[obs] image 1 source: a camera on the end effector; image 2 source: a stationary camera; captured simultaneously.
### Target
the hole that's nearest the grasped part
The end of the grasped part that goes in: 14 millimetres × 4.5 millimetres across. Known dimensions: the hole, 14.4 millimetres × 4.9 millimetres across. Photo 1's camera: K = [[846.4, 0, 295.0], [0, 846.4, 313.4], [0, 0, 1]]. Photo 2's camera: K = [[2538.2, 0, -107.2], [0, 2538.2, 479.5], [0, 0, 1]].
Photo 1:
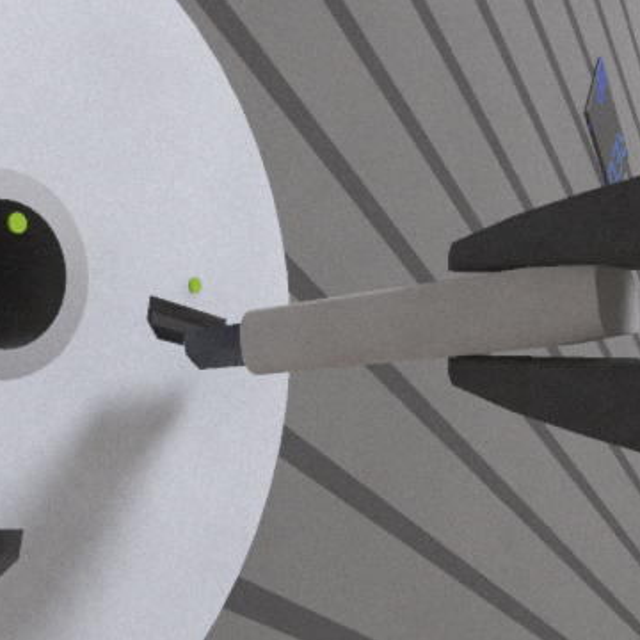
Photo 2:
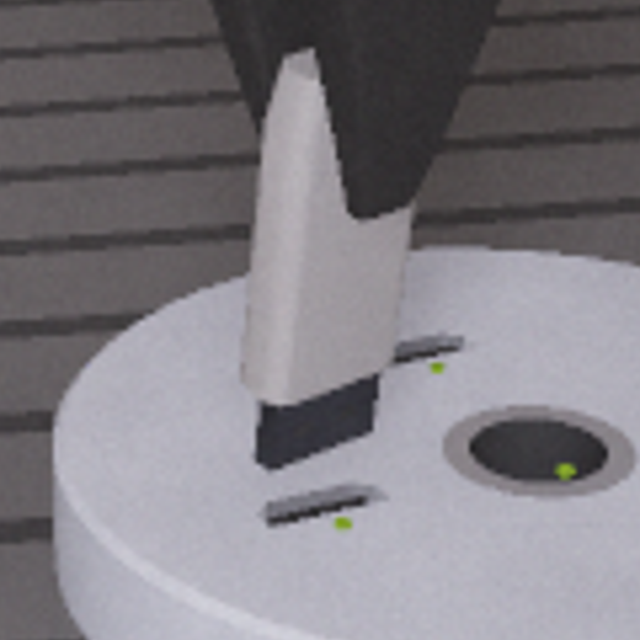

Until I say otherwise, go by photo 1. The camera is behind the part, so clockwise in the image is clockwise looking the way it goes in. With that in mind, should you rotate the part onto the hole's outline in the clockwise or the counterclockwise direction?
Rotate it in the clockwise direction.
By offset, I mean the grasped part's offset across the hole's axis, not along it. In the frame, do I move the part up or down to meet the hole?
up
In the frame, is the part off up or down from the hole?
down
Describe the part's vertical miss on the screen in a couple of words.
Too far down
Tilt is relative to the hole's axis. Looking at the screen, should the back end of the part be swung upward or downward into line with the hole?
downward
